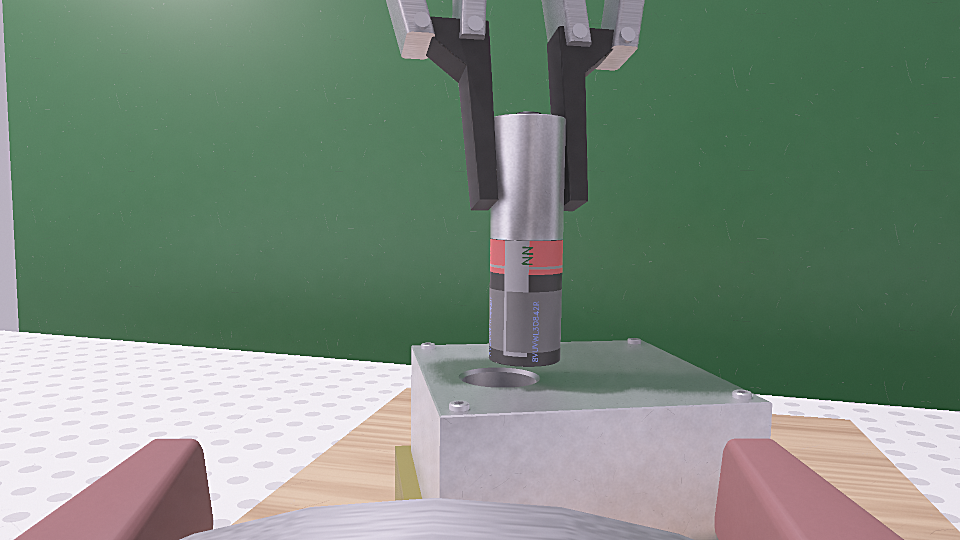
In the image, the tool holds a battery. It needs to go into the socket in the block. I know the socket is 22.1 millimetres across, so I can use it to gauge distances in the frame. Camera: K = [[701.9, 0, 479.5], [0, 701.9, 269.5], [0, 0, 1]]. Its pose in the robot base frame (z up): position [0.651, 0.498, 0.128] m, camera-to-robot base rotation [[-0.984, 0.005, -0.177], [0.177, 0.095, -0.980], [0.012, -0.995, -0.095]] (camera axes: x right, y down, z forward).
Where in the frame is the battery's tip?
[524, 359]

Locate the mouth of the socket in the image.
[499, 377]

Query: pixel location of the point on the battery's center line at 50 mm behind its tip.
[527, 188]

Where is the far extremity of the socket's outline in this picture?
[500, 368]

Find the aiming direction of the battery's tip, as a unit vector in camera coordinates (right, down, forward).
[-0.01, 1.00, 0.09]

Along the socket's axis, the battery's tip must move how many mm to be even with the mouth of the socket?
5.8 mm

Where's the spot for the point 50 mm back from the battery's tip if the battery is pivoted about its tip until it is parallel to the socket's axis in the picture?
[527, 188]

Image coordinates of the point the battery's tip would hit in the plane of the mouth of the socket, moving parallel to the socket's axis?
[524, 378]

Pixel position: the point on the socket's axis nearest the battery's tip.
[499, 357]

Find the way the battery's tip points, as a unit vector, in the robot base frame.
[0.00, 0.00, -1.00]

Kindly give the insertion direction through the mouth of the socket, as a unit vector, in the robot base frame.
[0.00, 0.00, -1.00]

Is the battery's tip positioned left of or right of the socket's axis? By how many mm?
Right, 7.3 mm

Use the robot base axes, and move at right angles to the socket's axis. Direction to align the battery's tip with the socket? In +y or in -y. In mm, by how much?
-y, 3.0 mm

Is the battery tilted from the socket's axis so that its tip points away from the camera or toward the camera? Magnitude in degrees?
0 degrees

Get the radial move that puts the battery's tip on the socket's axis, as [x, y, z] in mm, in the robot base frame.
[6.8, -3.0, 0.0]
